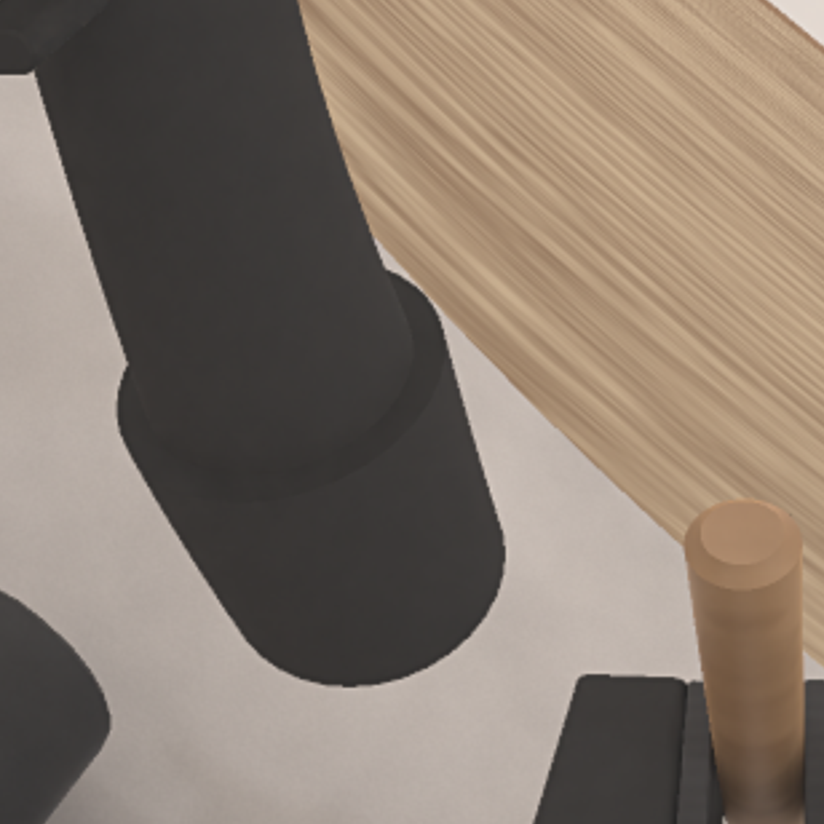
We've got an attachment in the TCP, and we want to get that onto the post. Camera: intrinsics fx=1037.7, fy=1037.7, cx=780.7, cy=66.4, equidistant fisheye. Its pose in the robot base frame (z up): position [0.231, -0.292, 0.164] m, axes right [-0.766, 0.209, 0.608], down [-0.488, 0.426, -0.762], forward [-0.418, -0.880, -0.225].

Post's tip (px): (742, 532)
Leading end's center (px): (364, 565)
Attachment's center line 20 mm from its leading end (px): (218, 210)
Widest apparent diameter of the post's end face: 83 px
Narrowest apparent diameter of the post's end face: 63 px
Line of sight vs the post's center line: 38.4 degrees
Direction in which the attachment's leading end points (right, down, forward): [0.01, 0.88, 0.47]
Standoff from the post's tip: 7.9 mm
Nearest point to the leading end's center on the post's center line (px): (735, 434)
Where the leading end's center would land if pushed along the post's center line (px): (409, 656)
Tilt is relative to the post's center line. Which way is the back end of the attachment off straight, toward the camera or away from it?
Toward the camera, by 2.0°.
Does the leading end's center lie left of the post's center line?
Yes
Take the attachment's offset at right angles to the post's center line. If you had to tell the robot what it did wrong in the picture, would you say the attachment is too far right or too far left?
I'd say it's too far left.
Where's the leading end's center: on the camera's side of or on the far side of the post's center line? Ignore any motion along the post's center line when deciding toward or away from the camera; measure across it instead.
Camera's side
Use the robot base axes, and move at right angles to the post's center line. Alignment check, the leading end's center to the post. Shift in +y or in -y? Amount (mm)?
-y, 5.7 mm
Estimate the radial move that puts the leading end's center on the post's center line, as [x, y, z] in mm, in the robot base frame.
[-14.0, -5.7, 11.6]
